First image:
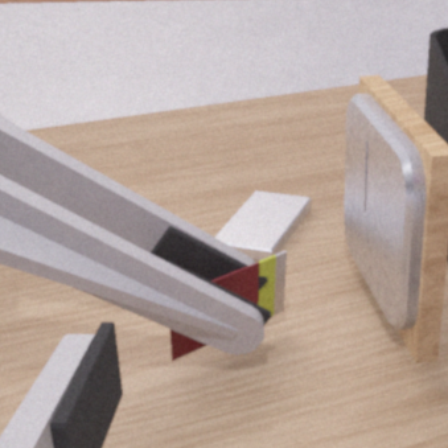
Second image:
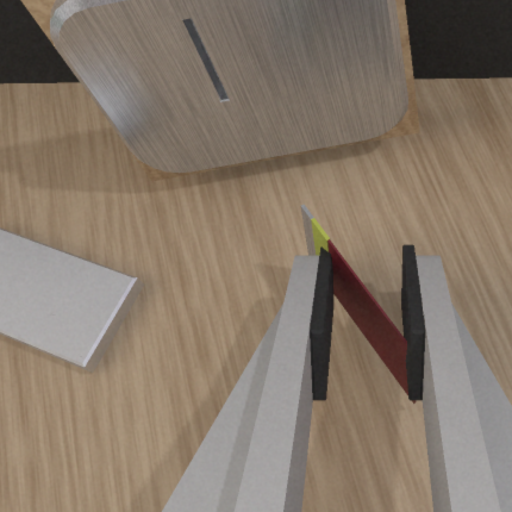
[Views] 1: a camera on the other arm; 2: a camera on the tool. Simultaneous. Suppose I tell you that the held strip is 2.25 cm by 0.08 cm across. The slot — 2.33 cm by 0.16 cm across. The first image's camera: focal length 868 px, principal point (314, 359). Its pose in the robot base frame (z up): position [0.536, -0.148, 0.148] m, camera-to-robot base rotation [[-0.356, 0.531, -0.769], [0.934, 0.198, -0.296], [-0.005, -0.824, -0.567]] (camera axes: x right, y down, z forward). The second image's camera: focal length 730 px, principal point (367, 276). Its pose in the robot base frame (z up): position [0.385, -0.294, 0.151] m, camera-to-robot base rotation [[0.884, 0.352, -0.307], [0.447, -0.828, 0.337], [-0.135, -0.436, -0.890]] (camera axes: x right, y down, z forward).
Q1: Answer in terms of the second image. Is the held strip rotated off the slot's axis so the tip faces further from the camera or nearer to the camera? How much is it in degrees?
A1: further, 5 degrees
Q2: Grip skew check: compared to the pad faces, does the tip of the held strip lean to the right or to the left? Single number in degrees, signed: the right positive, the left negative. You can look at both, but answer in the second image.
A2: -34
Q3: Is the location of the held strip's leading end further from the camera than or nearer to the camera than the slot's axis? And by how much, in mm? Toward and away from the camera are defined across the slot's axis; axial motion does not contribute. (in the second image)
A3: further, 21.9 mm
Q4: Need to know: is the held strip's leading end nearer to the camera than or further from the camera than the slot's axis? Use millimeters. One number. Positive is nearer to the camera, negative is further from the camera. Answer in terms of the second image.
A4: -21.9
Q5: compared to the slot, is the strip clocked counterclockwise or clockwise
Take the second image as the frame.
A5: clockwise
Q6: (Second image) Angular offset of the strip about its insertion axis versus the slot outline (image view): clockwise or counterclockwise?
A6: clockwise
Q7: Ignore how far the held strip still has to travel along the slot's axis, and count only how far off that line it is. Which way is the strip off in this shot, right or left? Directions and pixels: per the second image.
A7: It's off to the right.
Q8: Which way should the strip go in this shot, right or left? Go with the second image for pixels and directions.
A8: It should go left.
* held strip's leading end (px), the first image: (284, 281)
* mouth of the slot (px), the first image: (366, 178)
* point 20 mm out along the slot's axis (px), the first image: (302, 184)
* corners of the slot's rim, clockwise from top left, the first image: (366, 140), (367, 142), (365, 214), (364, 212)
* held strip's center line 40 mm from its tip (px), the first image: (173, 329)
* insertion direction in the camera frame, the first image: [0.97, -0.13, 0.18]
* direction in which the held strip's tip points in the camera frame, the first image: [0.77, -0.39, 0.51]
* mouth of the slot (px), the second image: (206, 63)
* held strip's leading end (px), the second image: (306, 234)
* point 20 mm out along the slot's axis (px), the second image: (208, 142)
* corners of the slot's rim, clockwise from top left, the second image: (182, 21), (190, 19), (228, 99), (221, 101)
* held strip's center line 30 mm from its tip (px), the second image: (385, 340)
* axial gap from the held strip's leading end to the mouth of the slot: 28.8 mm
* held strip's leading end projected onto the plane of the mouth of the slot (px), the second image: (296, 128)
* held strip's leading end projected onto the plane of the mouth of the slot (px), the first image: (374, 271)
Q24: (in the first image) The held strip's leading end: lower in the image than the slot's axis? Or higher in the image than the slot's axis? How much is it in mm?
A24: lower, 28.6 mm
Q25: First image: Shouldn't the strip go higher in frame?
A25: Yes
